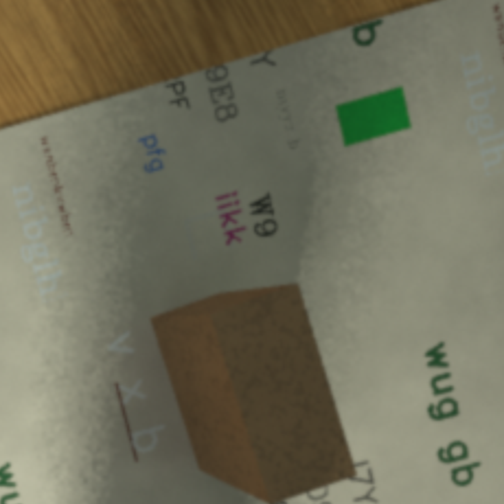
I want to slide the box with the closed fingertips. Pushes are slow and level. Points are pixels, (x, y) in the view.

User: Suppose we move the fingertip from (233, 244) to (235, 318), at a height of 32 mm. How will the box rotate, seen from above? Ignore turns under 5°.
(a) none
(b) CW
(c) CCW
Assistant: a

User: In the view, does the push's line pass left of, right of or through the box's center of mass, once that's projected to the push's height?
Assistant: Through it
